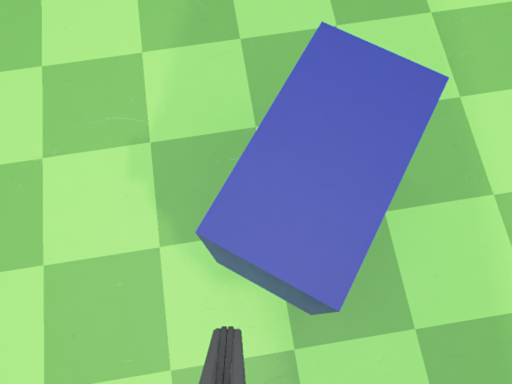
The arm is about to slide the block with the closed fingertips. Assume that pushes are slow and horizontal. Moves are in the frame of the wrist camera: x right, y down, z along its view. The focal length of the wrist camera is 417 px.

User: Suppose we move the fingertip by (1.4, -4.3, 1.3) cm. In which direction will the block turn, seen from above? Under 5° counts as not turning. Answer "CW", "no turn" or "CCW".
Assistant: CW

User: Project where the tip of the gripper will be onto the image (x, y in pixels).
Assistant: (270, 207)

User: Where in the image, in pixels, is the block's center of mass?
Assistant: (315, 183)

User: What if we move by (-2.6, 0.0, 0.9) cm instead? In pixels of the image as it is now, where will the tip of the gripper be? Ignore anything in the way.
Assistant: (156, 330)

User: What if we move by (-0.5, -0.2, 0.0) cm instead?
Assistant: (213, 333)
